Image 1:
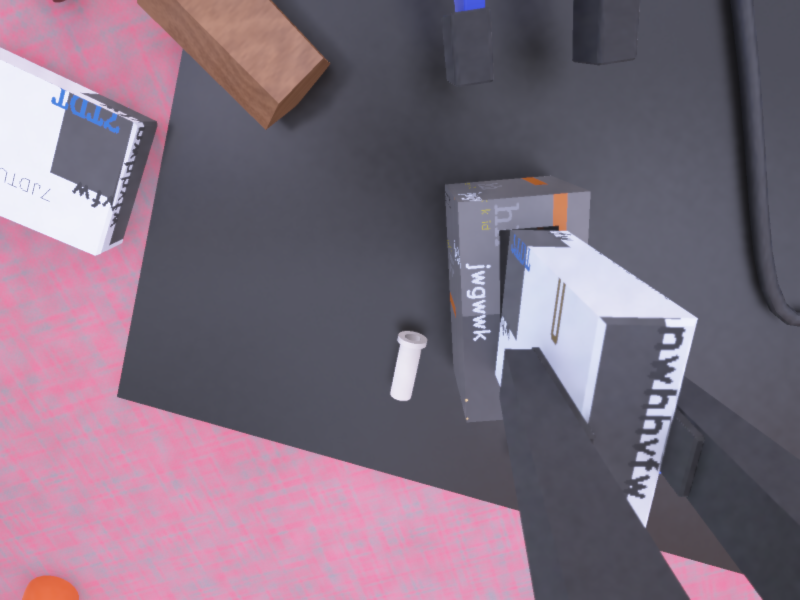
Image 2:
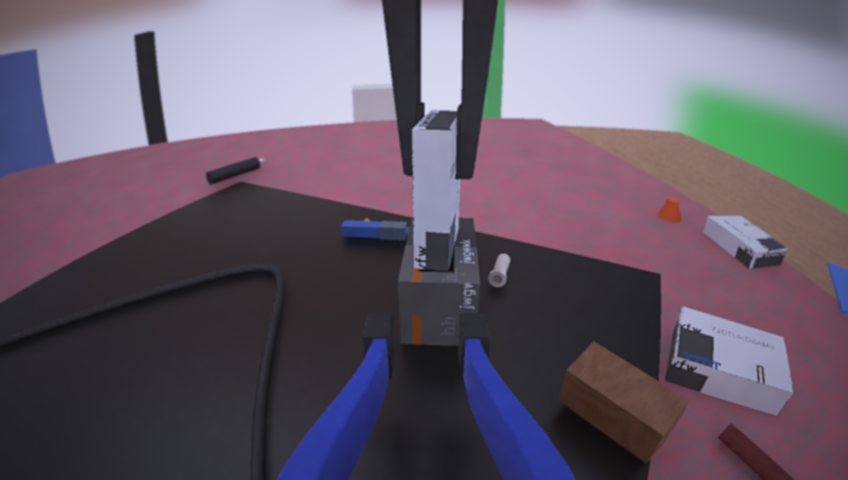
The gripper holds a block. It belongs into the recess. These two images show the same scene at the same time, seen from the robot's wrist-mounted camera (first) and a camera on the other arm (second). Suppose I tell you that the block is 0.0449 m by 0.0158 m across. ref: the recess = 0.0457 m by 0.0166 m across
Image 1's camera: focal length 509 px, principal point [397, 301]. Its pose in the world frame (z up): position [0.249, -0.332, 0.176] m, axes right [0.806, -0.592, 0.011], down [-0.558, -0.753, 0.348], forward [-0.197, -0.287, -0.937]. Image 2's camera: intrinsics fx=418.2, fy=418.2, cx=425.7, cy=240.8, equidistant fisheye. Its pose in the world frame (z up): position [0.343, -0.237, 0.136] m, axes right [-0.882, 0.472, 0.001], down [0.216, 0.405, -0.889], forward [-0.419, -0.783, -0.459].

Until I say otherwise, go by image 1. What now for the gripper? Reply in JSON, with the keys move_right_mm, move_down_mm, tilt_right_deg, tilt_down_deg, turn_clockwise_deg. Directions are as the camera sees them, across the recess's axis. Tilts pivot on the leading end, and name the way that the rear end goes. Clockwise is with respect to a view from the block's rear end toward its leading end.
{"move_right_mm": -0.1, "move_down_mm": -0.1, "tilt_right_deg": 0, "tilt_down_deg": 0, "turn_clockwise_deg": -6}
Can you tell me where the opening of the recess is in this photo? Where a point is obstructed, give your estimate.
[528, 304]
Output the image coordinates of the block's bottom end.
[528, 305]
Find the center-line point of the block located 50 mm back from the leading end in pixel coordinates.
[591, 393]
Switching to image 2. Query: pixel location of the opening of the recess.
[438, 248]
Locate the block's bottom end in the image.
[438, 248]
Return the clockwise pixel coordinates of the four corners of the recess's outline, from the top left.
[424, 228], [454, 229], [454, 272], [418, 271]
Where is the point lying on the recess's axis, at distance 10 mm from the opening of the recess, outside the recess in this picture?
[438, 230]
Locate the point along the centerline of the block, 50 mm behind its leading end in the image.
[439, 151]
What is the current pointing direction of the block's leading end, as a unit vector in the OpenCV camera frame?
[0.00, 0.89, 0.46]
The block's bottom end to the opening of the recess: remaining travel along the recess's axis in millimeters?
0.1 mm
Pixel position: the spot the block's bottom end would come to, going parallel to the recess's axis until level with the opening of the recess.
[438, 248]
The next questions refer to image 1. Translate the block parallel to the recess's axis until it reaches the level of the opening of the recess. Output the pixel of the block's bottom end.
[528, 305]
